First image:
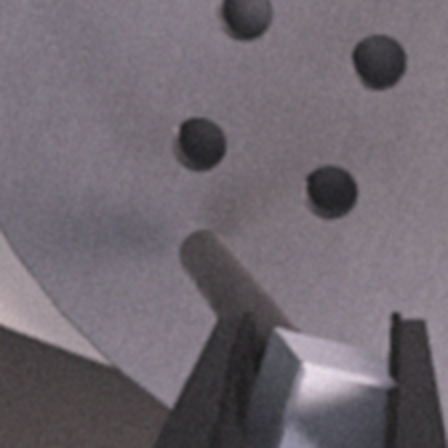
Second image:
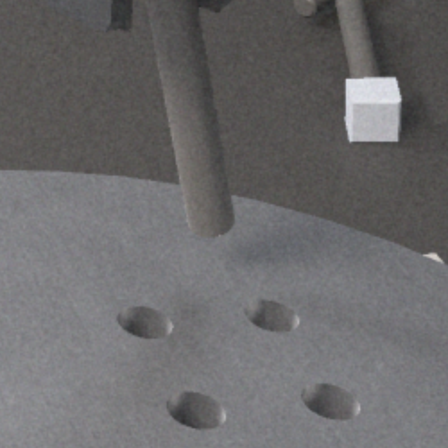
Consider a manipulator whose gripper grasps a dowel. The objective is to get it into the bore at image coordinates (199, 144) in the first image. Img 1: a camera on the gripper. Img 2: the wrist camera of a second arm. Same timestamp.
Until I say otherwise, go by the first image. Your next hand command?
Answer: Swing the dowel's tail end 21° to the left and 2° toward the top of the picture, pivoting on its tip. Shift the dowel 1 mm to the left and 13 mm toward the top of the picture. Then guide it straight in.
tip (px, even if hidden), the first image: (202, 252)
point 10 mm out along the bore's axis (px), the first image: (186, 159)
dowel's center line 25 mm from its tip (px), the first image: (250, 315)
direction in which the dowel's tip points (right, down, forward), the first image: [-0.36, -0.26, 0.90]
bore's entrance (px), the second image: (271, 316)
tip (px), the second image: (212, 224)
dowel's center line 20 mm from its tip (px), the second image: (192, 113)
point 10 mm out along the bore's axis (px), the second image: (285, 253)
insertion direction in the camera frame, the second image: [-0.12, 0.93, 0.36]
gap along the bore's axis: 7 mm
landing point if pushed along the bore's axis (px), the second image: (203, 269)
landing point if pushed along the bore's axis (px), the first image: (210, 237)

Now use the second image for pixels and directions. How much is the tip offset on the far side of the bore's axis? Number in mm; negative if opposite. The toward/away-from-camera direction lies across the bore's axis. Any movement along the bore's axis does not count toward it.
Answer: +7

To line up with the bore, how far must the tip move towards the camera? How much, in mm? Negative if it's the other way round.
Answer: +7
